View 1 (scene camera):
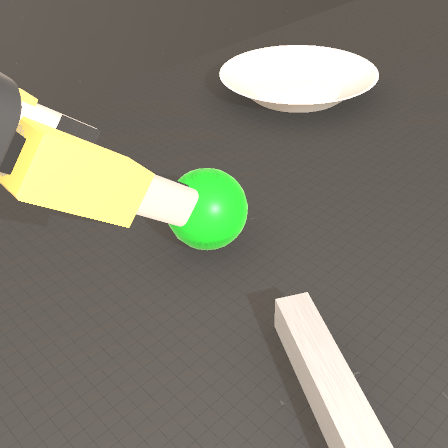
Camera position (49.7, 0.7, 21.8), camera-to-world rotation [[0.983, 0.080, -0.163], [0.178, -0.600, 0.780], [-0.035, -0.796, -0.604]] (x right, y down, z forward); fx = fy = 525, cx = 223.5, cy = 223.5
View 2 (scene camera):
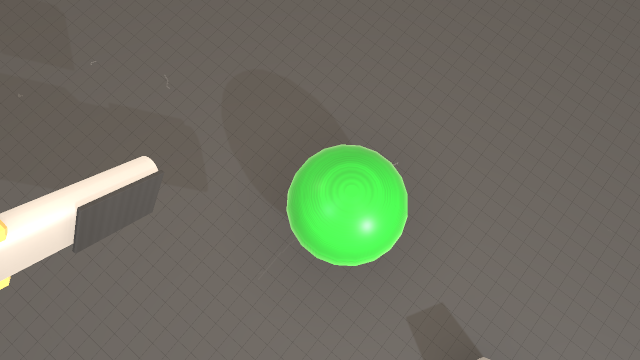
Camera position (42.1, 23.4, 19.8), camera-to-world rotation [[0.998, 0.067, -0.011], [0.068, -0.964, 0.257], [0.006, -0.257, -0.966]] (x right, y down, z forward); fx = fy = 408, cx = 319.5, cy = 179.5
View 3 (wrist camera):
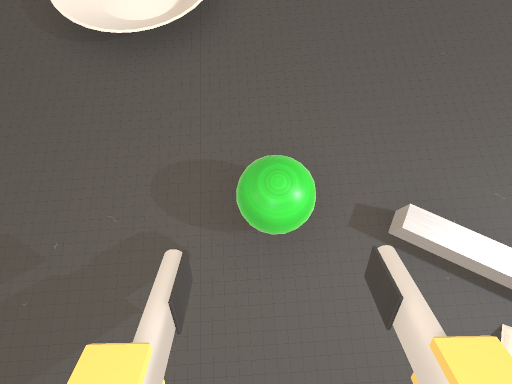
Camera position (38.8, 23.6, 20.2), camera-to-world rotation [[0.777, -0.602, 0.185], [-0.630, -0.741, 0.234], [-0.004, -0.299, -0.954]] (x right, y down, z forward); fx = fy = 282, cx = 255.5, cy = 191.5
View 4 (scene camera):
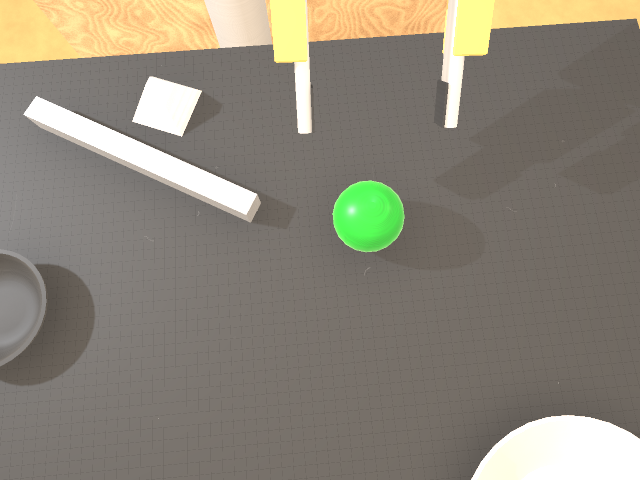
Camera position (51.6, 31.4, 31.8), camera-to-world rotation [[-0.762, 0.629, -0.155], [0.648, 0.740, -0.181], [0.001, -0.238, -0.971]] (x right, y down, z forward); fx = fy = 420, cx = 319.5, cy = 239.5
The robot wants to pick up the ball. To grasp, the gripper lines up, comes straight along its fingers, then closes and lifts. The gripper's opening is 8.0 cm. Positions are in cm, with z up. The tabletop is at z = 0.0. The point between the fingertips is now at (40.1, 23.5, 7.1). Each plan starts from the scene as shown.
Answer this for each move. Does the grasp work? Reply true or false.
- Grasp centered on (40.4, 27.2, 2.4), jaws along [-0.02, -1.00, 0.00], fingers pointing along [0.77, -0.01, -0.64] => false
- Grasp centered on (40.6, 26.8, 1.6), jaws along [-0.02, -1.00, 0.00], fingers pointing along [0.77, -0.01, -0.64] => false
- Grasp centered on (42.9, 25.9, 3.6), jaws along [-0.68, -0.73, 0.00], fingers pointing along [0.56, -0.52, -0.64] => true
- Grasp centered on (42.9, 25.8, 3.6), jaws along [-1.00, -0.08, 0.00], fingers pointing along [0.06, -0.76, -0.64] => true
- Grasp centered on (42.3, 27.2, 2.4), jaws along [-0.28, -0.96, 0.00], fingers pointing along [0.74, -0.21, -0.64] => true
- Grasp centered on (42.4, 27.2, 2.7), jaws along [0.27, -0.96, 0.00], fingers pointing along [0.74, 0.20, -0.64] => true
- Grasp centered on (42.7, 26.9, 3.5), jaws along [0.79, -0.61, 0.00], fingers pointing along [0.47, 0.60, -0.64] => true
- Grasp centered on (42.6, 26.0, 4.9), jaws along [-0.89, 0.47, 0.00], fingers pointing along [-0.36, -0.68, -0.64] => false
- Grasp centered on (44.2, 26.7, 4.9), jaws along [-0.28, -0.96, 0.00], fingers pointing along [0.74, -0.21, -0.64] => false
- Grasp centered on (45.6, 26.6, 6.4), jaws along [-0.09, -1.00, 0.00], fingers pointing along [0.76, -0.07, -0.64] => false
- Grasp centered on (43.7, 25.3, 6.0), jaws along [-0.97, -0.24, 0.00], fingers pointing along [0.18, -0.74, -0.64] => false
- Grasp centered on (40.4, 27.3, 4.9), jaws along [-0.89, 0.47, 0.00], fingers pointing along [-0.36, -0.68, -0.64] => false
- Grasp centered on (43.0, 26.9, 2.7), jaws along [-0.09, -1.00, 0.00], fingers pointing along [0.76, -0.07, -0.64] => true
